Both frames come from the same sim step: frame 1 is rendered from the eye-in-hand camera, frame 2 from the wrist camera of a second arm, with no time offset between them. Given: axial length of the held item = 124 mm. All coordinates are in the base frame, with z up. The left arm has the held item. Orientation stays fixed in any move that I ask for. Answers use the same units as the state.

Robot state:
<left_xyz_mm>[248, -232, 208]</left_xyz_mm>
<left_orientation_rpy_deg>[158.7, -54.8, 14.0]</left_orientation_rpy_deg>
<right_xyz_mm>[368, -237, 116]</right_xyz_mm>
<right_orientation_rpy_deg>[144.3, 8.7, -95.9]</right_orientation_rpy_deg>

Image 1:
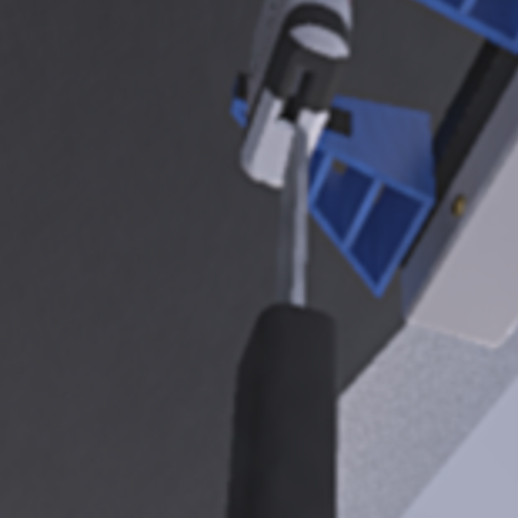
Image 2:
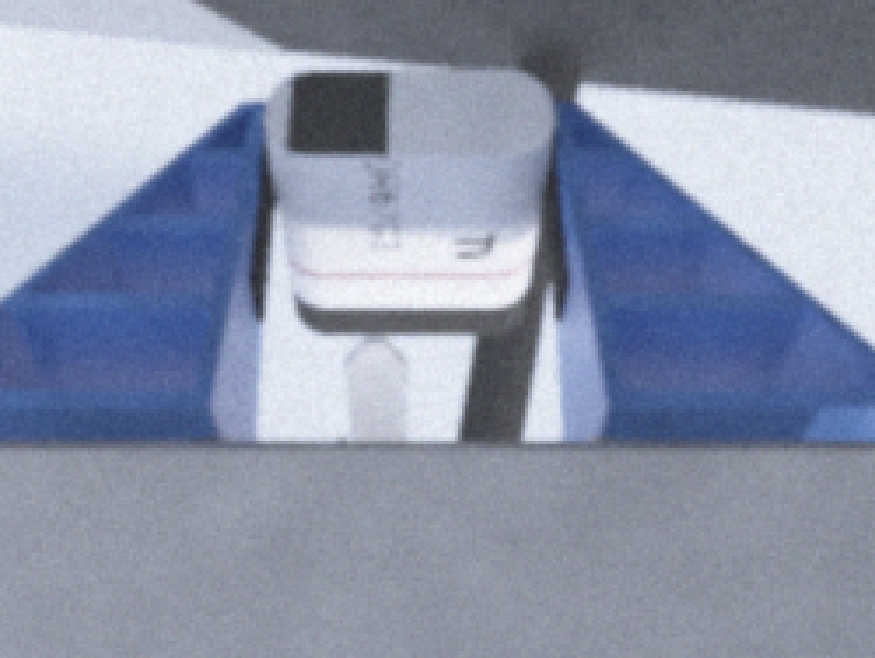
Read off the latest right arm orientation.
[144.3, 8.7, -95.9]
